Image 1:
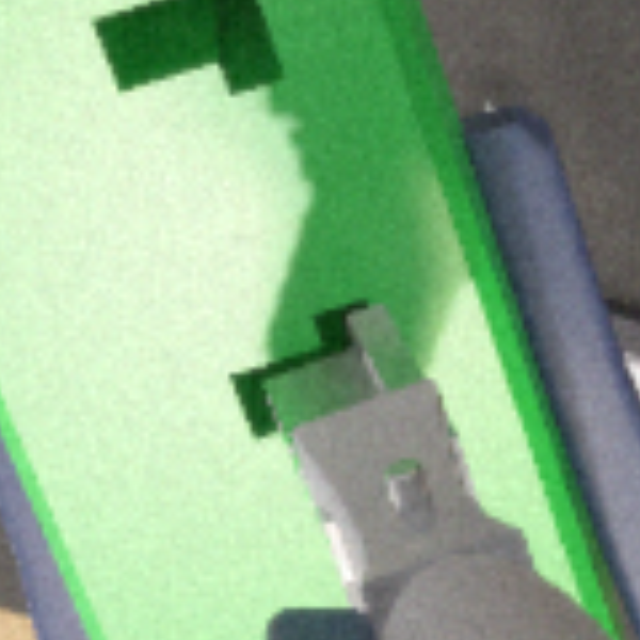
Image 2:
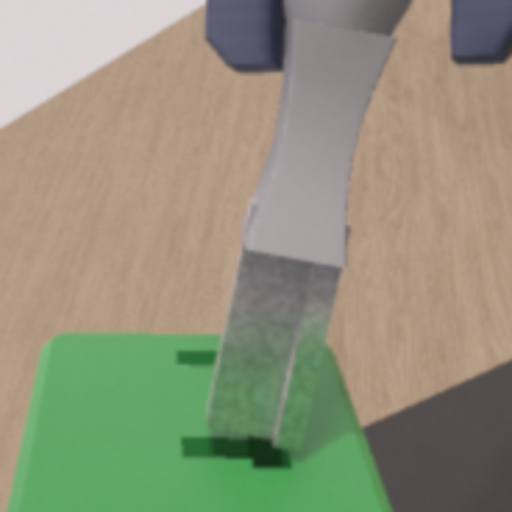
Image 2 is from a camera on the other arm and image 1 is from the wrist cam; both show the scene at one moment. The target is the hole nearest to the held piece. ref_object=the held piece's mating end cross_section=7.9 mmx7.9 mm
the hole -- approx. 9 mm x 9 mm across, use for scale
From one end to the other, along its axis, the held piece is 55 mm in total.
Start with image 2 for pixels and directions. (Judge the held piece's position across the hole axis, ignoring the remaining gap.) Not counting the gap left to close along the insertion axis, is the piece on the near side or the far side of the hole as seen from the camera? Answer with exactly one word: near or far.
far
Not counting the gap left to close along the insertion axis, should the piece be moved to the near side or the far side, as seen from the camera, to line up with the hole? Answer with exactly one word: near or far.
near
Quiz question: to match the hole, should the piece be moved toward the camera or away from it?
Toward it
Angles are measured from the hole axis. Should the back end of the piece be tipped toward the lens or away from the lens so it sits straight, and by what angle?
Toward the lens, 5°
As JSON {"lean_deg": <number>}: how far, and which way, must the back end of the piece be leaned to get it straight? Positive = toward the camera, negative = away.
{"lean_deg": 5}
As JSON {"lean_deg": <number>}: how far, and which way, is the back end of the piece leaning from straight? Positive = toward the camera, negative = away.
{"lean_deg": -5}
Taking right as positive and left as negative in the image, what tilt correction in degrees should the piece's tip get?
10°
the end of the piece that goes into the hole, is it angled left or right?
left
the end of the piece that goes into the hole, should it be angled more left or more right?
right
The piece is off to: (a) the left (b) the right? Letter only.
b
